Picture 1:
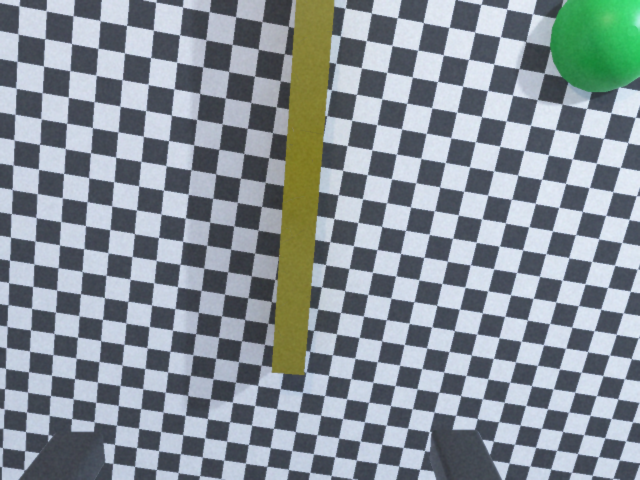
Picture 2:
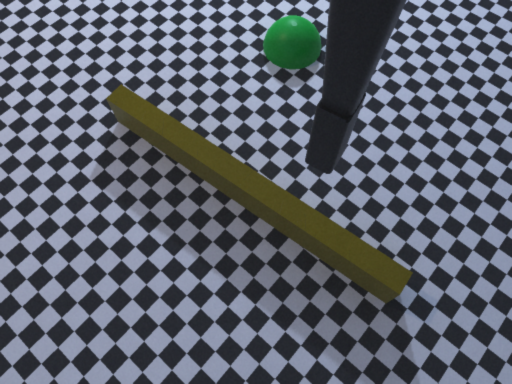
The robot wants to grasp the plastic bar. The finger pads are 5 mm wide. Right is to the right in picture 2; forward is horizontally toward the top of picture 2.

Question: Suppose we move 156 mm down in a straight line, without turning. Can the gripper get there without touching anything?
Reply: Yes.
